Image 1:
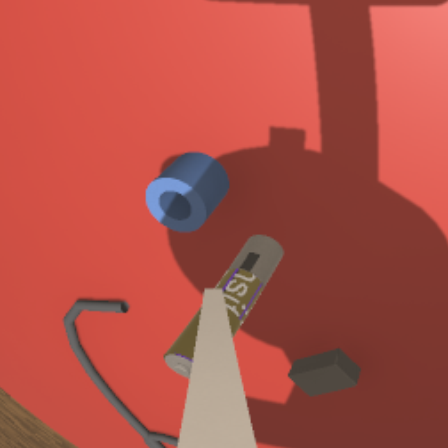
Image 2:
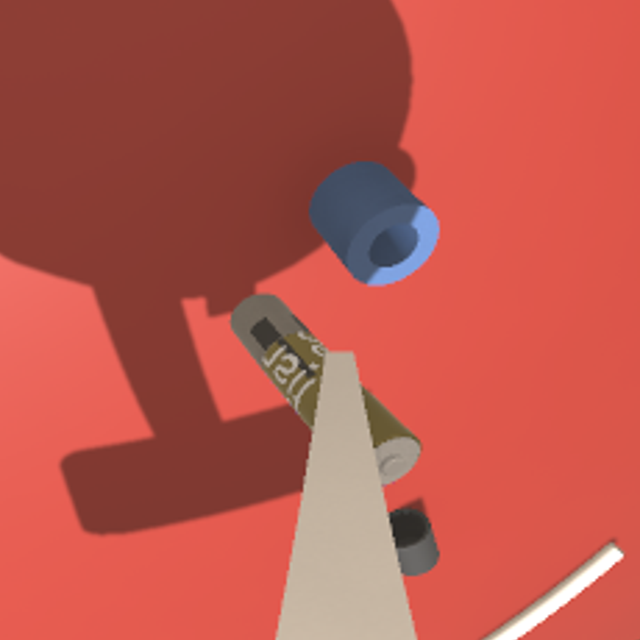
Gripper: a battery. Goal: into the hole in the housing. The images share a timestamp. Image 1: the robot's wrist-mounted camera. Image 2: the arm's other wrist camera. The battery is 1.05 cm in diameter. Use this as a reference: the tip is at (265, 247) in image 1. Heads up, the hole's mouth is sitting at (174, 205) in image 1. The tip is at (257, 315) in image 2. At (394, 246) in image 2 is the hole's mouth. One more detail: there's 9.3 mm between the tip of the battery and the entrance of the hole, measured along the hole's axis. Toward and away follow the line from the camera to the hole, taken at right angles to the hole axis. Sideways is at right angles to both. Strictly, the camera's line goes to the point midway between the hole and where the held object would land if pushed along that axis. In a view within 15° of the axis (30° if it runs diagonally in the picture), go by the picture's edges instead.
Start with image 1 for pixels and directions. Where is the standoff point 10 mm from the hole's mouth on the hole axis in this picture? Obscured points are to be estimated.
(159, 222)
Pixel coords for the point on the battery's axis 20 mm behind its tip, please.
(233, 297)
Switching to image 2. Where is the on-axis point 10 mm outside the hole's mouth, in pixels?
(419, 273)
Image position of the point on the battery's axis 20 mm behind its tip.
(308, 376)
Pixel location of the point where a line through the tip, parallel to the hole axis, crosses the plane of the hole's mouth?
(240, 285)
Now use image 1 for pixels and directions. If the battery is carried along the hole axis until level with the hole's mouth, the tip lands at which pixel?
(276, 228)
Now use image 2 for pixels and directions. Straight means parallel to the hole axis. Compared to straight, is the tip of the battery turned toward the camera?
No
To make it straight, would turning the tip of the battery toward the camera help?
Yes
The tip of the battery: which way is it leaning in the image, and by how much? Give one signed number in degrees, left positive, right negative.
7°
